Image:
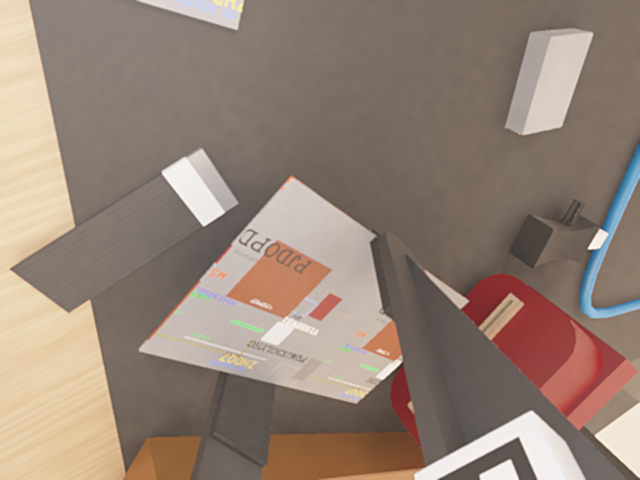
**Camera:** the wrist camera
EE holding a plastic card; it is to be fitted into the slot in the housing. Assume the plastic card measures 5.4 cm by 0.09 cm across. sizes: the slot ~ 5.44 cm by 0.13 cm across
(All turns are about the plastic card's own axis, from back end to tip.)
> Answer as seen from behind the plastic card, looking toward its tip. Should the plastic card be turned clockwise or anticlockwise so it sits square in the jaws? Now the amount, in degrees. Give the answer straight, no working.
clockwise, 9 degrees
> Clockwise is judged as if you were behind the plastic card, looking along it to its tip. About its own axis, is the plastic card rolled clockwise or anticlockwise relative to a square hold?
anticlockwise
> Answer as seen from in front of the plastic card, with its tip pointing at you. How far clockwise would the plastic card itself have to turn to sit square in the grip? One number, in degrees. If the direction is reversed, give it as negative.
-9
